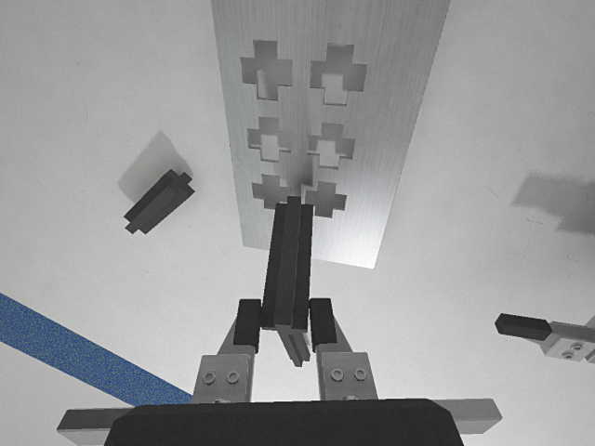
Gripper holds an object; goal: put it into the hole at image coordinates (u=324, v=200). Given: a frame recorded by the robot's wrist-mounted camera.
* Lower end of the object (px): (295, 207)
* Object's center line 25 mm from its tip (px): (291, 246)
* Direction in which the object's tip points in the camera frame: [0.07, -0.84, 0.53]
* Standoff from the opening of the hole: 10.5 mm
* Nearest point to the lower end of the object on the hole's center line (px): (322, 210)
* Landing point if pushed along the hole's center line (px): (298, 197)

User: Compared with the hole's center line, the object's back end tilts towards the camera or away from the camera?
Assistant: Away

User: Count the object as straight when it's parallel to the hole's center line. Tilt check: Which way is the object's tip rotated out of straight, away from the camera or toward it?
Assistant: The tip is rotated 18° toward the camera.

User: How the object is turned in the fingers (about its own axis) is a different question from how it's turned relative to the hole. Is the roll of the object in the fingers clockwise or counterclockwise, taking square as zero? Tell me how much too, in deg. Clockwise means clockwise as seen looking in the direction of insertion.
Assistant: 3° counterclockwise

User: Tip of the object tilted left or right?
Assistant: Left
